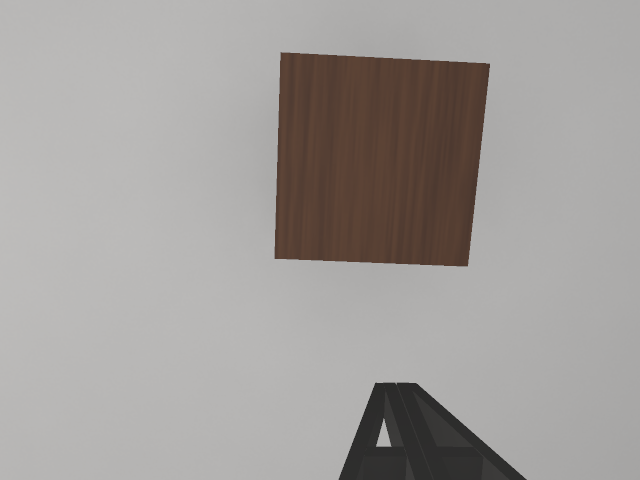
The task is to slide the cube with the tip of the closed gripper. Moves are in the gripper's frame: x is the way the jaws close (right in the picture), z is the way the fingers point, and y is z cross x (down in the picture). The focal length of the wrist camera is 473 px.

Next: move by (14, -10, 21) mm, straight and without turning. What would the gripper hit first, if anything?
Nothing

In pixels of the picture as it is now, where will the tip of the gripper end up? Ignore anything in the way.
(436, 316)
